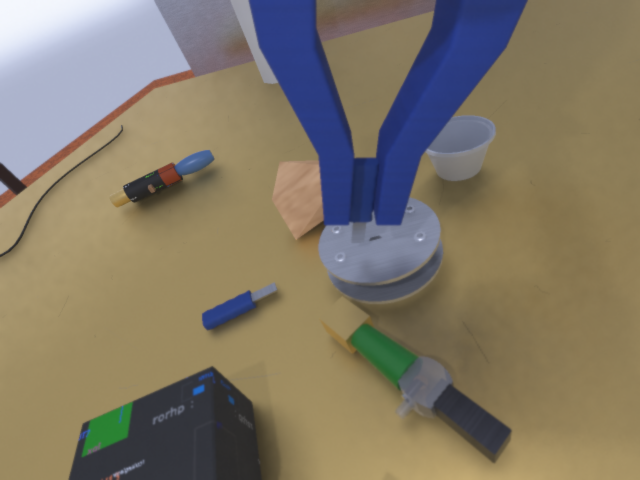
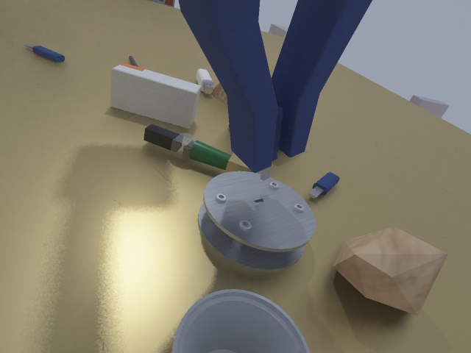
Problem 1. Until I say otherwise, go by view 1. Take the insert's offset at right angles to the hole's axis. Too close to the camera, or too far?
Too close.
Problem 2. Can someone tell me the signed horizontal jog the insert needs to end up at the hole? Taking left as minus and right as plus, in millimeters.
+8 mm
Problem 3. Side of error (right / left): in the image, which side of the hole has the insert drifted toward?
Left
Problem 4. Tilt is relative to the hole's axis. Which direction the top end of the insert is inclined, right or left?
It is inclined to the right.
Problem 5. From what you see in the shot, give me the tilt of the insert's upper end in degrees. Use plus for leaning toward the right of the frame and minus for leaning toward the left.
18°
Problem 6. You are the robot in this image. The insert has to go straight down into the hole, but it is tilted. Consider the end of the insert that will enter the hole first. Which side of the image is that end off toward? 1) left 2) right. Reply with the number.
1
